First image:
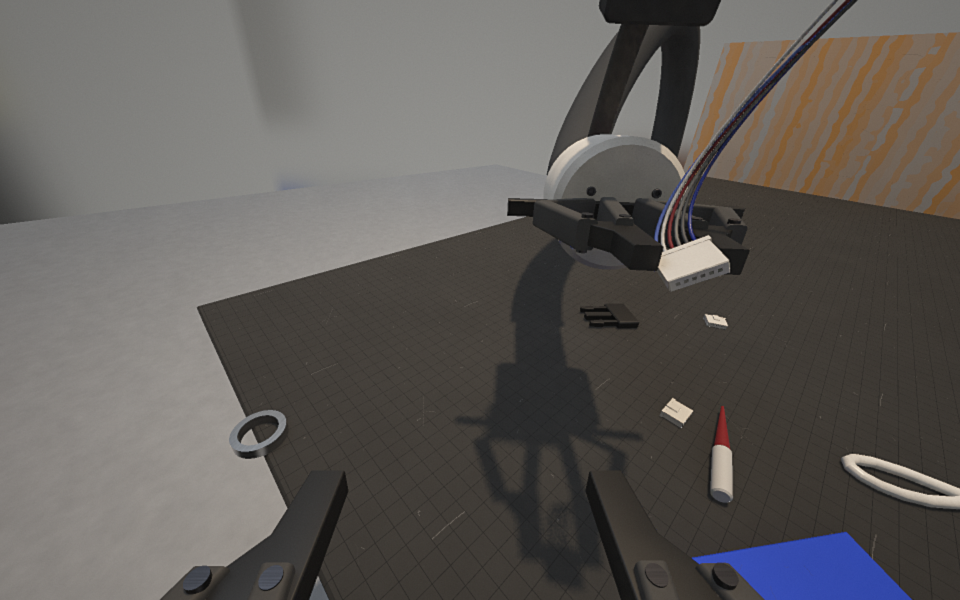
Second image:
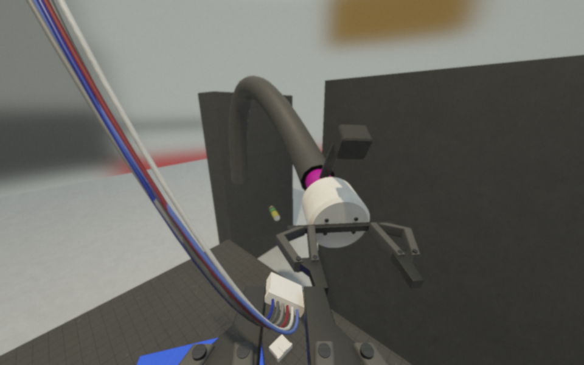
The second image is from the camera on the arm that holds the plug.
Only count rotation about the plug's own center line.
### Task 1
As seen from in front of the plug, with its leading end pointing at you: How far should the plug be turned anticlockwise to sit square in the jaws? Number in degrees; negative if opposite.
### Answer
-28
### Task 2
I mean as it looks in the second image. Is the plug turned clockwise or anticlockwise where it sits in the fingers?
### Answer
clockwise
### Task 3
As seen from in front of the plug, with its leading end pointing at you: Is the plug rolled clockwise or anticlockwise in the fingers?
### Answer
anticlockwise
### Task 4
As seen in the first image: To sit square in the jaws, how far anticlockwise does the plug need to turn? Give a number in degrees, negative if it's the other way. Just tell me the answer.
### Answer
-28
